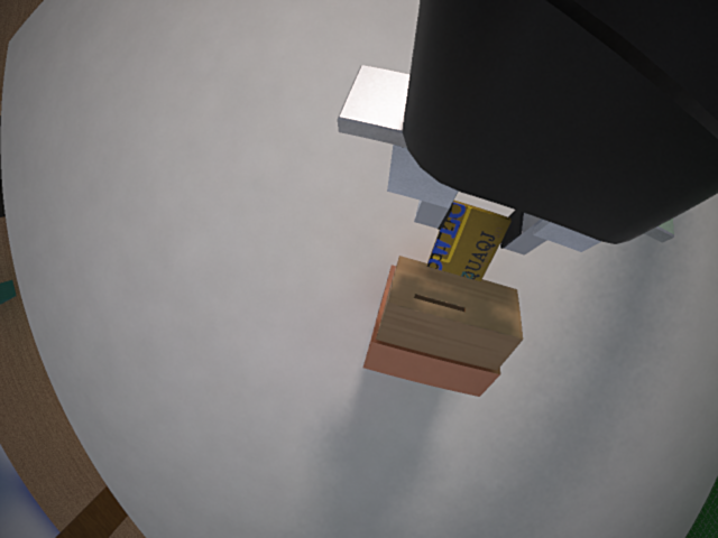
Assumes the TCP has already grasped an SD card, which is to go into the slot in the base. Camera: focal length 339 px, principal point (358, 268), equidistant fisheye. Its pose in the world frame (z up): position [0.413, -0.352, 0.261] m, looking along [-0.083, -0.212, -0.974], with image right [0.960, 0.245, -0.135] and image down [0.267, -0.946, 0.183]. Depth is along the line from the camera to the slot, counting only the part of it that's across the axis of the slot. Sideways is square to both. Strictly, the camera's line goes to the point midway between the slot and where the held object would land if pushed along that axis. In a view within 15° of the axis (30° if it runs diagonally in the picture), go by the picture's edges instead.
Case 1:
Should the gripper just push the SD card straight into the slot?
Yes. It's lined up and straight, so push it straight in.
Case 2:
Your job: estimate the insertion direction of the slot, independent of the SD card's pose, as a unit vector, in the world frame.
[0.00, -0.86, -0.52]
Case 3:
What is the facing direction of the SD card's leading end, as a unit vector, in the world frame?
[0.00, -0.86, -0.51]
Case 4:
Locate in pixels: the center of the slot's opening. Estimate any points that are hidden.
(440, 302)
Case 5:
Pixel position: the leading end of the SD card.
(454, 272)
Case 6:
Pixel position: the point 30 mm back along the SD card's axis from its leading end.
(479, 213)
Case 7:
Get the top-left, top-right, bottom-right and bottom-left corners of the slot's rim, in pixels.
(414, 293), (465, 307), (465, 311), (414, 297)
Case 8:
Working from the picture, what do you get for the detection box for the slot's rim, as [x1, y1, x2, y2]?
[414, 293, 465, 311]
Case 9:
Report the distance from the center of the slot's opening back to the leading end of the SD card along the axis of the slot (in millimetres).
19.2 mm
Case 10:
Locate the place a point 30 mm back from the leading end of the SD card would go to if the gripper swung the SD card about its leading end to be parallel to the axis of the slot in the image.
(479, 214)
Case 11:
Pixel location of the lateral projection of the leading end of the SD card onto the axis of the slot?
(454, 272)
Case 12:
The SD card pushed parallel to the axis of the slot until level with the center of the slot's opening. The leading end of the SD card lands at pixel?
(440, 302)
